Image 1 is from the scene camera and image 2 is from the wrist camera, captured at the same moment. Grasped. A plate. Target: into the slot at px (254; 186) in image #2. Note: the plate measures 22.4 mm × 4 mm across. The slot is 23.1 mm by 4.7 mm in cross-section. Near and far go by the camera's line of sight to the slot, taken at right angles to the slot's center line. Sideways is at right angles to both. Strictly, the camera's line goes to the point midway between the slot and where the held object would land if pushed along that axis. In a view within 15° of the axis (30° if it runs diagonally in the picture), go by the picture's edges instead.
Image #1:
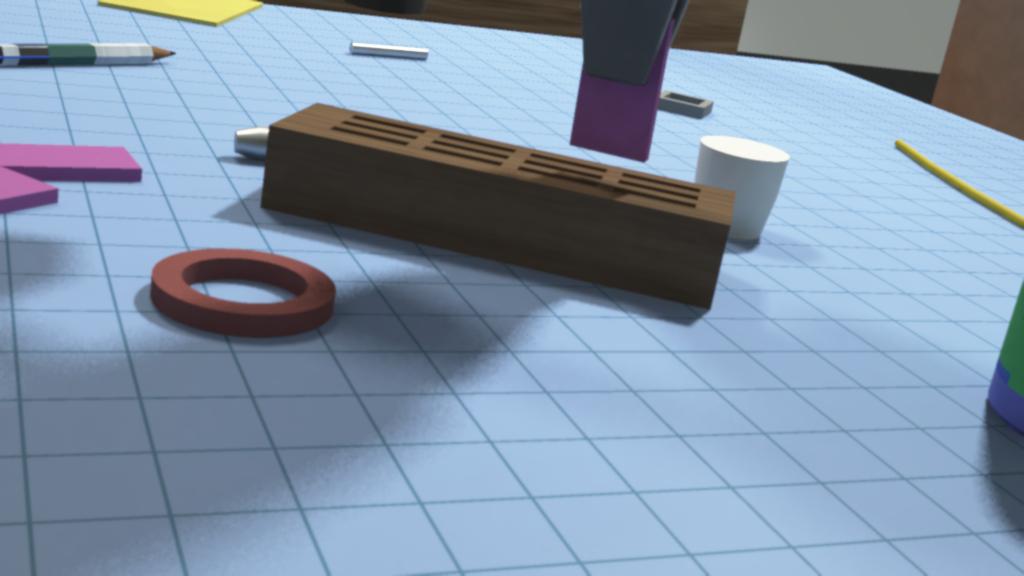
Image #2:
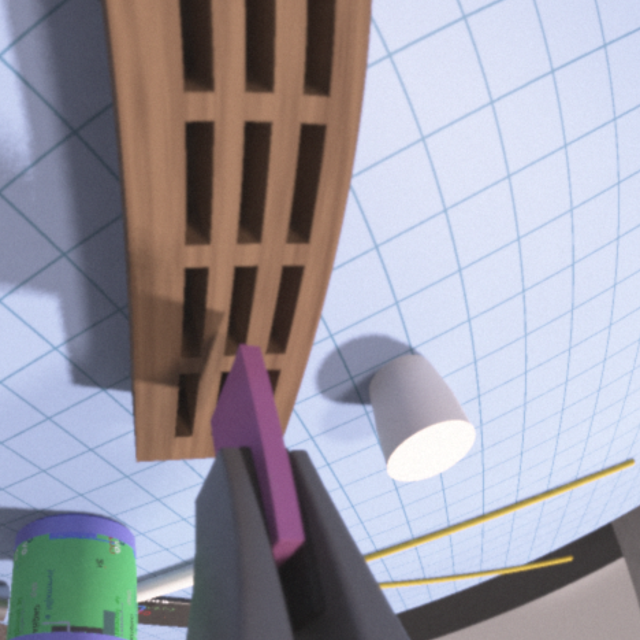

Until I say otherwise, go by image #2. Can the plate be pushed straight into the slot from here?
Not yet. Twist the plate 10° anticlockwise, as seen from its back end. Move the plate 16.3 mm to the right and 36.2 mm toward the viewer. Then slide it straight in.
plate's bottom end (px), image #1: [608, 152]
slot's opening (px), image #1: [470, 149]
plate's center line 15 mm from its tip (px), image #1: [617, 101]
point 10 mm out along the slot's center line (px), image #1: [475, 115]
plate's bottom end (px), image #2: [233, 385]
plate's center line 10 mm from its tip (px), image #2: [241, 424]
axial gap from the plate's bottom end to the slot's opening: 7.8 mm
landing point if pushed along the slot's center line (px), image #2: [226, 357]
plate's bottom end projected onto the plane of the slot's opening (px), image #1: [603, 179]
